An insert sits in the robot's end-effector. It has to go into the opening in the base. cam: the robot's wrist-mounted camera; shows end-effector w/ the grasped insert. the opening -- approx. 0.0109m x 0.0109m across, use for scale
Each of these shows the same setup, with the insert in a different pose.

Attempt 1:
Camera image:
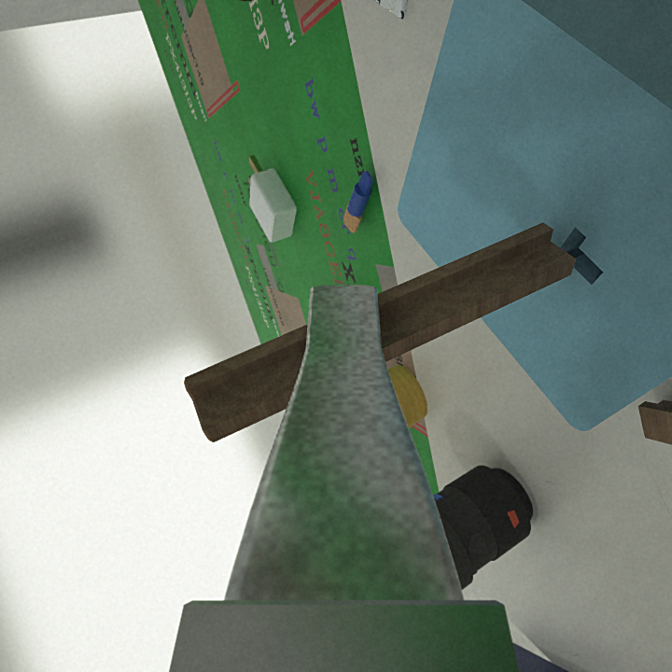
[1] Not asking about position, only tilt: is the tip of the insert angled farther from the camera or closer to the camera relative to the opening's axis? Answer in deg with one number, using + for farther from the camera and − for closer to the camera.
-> -8
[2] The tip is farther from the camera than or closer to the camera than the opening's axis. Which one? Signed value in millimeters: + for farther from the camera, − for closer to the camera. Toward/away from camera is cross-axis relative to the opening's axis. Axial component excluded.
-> 1
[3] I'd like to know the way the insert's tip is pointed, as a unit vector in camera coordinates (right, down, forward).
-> [0.89, -0.40, 0.22]

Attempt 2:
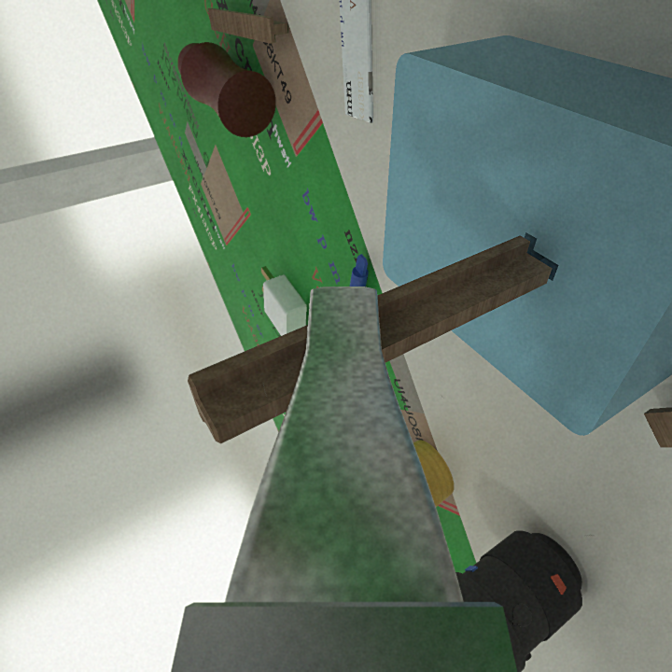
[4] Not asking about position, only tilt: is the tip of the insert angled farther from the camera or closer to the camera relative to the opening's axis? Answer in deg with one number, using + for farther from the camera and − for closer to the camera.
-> 0
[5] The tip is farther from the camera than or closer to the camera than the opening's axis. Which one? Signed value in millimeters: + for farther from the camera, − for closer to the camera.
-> 0
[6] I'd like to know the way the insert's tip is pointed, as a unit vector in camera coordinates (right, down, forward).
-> [0.84, -0.38, 0.39]

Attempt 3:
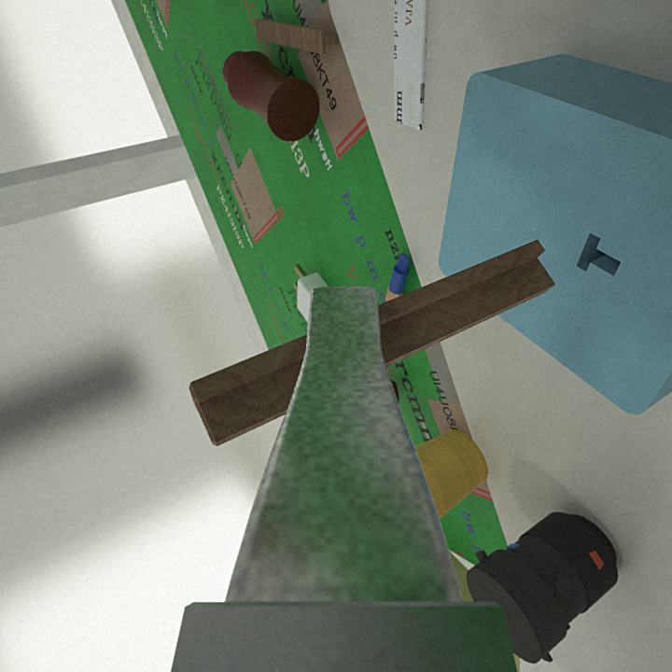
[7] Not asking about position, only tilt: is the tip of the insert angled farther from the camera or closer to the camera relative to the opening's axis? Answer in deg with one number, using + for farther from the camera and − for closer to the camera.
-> -2
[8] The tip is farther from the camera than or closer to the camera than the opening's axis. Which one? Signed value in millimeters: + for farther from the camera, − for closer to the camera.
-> -7
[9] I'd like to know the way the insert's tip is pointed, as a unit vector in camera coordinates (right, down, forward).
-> [0.86, -0.37, 0.35]

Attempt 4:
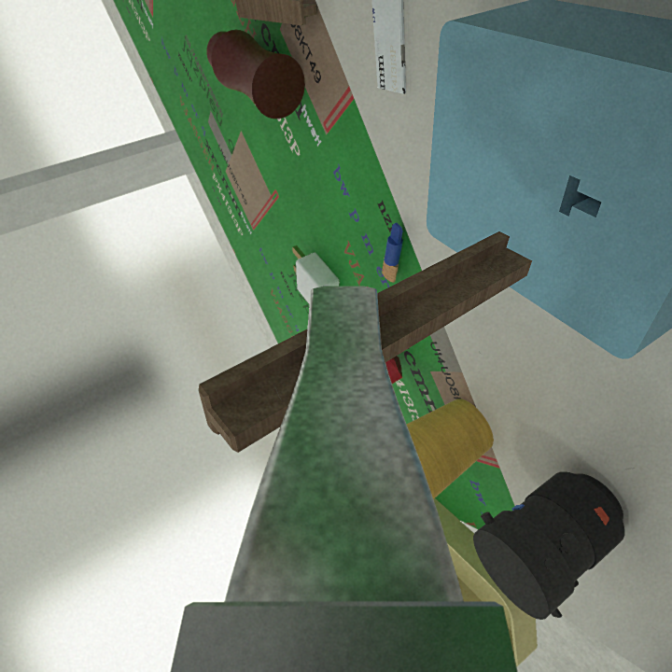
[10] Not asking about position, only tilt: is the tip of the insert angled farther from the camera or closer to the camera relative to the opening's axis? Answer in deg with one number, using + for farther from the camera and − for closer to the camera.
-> 8
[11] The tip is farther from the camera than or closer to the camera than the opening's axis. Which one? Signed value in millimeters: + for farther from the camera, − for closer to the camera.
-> 2
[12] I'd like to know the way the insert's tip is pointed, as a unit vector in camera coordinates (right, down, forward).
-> [0.77, -0.42, 0.49]

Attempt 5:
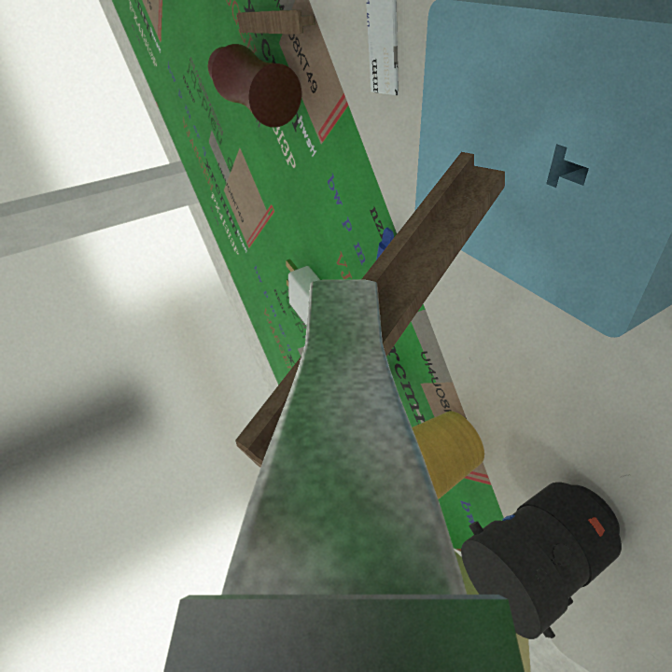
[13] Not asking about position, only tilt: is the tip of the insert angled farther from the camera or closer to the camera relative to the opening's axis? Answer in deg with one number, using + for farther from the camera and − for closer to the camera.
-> 7
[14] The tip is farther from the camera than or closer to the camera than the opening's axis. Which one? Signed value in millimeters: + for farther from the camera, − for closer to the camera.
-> 0
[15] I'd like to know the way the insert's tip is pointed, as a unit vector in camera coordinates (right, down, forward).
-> [0.56, -0.74, 0.36]

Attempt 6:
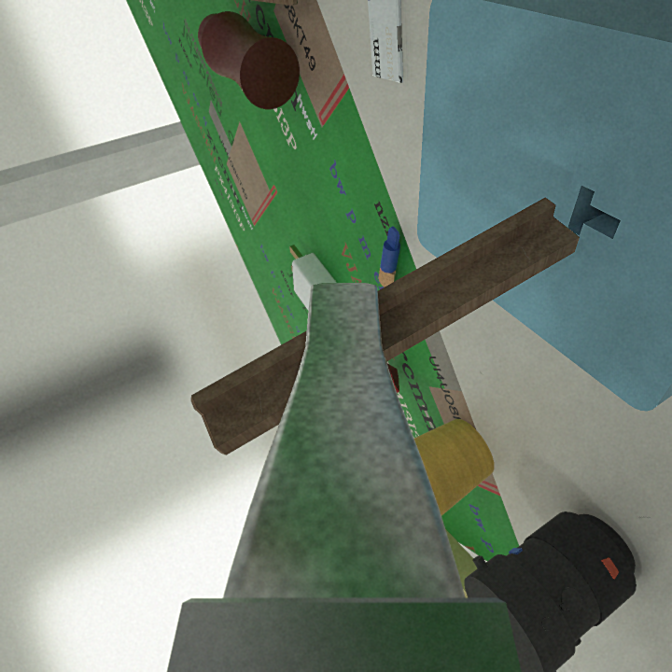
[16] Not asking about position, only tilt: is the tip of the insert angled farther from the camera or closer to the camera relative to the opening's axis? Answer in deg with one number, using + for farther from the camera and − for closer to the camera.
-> -11
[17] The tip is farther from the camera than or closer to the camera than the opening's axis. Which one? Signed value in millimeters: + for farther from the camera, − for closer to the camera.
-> 1
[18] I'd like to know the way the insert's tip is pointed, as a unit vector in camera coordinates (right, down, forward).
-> [0.86, -0.49, 0.13]
